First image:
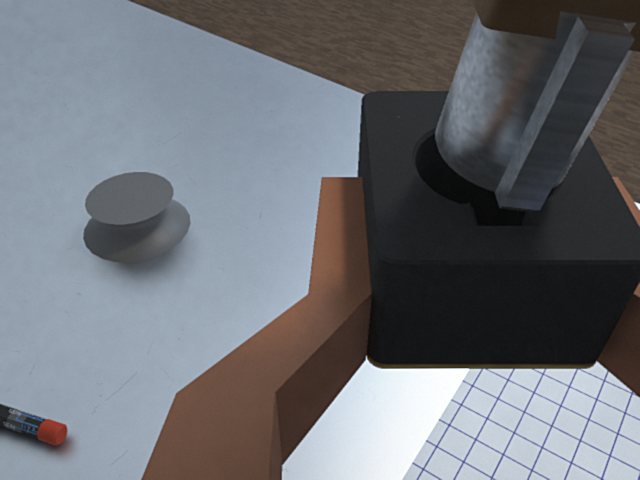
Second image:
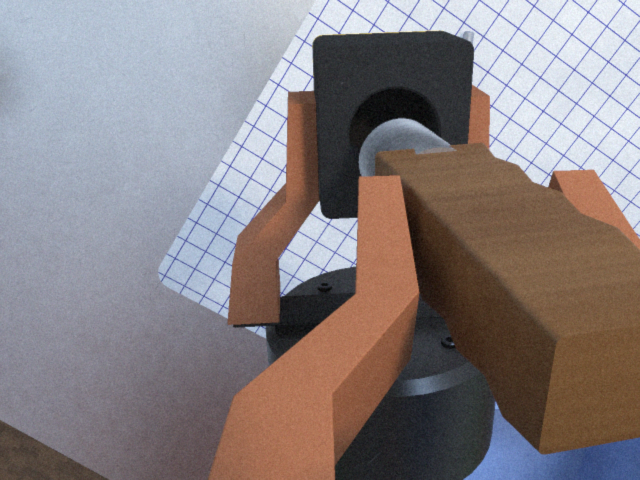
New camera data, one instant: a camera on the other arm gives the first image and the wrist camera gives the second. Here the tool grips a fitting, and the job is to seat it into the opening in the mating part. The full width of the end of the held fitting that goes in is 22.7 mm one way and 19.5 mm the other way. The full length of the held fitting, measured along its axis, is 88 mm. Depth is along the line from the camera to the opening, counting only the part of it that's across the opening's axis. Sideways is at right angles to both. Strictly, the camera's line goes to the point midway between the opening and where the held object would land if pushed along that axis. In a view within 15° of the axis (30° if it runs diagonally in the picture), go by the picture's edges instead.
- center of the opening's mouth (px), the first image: (486, 162)
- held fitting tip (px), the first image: (498, 153)
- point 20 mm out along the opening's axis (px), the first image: (514, 41)
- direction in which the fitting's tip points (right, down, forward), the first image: [-0.15, 0.69, 0.71]
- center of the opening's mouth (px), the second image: (394, 134)
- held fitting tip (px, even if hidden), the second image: (396, 157)
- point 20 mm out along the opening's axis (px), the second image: (408, 157)
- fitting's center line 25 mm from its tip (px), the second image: (434, 193)
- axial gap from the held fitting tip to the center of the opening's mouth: 4.9 mm
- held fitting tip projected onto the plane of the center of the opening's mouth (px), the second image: (393, 152)
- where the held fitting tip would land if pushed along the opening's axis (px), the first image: (491, 179)
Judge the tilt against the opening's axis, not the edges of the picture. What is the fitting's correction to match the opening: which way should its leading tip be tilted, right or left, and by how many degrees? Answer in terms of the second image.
Right, 7 degrees
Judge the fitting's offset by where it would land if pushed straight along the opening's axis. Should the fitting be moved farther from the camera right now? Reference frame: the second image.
No
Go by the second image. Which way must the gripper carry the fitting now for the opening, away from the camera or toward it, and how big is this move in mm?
Toward the camera, 3.8 mm.
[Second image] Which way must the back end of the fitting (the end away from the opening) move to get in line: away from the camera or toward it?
Toward it
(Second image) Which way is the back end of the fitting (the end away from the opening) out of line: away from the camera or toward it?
Away from the camera
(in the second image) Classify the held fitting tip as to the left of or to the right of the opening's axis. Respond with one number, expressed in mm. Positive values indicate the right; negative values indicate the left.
-2.3
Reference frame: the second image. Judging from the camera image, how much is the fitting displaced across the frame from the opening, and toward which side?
2.3 mm toward the left
